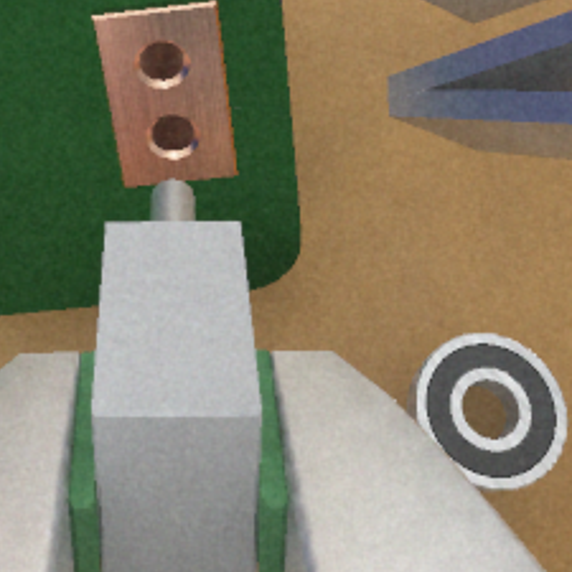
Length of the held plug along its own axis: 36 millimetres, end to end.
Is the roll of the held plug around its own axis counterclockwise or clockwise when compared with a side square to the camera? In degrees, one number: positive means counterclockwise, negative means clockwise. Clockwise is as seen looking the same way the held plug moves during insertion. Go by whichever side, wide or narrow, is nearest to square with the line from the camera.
0
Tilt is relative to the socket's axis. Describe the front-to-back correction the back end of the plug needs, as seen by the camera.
Leaning away from the camera
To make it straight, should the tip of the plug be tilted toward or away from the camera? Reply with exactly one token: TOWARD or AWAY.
TOWARD
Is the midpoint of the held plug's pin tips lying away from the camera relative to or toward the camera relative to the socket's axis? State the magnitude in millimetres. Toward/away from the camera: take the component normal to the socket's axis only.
away, 0.6 mm
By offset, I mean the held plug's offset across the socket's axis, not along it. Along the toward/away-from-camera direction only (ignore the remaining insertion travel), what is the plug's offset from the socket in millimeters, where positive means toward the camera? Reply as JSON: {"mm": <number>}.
{"mm": -0.6}
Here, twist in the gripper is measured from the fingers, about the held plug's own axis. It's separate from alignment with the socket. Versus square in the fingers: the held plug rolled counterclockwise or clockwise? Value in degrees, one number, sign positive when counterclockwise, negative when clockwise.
0
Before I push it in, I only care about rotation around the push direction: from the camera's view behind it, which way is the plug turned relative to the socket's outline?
Clockwise
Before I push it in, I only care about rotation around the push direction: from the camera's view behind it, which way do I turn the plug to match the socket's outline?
Counterclockwise
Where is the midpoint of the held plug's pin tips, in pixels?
(173, 240)
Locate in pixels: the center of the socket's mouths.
(167, 101)
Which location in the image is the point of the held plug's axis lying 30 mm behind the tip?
(177, 465)
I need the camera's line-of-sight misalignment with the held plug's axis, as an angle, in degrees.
39°
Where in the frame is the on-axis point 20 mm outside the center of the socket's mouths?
(169, 193)
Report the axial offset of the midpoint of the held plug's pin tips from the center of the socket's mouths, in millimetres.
27.5 mm
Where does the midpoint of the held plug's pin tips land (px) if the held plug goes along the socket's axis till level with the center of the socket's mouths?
(170, 105)
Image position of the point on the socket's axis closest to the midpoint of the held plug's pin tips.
(170, 235)
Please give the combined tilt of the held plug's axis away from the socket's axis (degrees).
2°
